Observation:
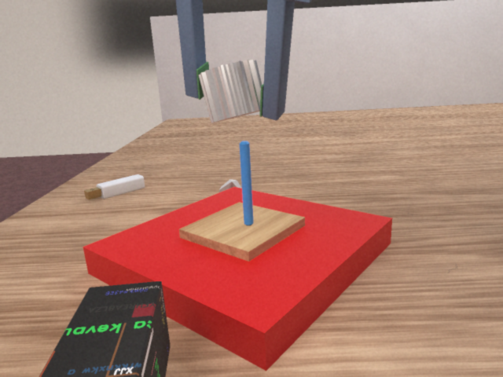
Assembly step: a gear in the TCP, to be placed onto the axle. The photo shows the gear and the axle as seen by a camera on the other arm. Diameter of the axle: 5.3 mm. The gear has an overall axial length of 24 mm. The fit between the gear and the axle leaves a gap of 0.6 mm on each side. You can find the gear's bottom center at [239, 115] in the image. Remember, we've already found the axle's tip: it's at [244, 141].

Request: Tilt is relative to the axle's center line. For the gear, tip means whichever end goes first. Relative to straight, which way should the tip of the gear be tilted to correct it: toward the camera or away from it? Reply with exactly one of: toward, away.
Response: away
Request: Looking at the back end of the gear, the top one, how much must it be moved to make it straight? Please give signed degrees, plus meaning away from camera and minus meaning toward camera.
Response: -8°
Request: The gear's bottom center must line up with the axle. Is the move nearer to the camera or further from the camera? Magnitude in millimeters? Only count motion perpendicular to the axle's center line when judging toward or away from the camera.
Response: Unclear from this view: somewhere between 8.0 mm nearer and 4.0 mm further. A closer look or another angle would help.
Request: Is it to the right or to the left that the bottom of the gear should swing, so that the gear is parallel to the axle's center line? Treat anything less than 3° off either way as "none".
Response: left
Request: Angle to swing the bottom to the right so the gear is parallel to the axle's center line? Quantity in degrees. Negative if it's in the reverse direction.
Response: -11
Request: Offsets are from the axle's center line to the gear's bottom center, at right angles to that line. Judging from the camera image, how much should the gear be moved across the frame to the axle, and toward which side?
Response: 1.7 mm toward the right
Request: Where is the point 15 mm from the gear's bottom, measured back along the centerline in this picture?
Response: [232, 86]
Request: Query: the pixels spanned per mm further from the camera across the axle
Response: 0.4
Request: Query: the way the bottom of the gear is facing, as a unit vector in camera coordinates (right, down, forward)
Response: [0.24, 0.96, 0.16]
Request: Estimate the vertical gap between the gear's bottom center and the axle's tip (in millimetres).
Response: 13.0
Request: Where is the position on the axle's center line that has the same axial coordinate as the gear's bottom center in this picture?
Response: [242, 115]
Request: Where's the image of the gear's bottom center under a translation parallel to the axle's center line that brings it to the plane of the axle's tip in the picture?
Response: [241, 141]
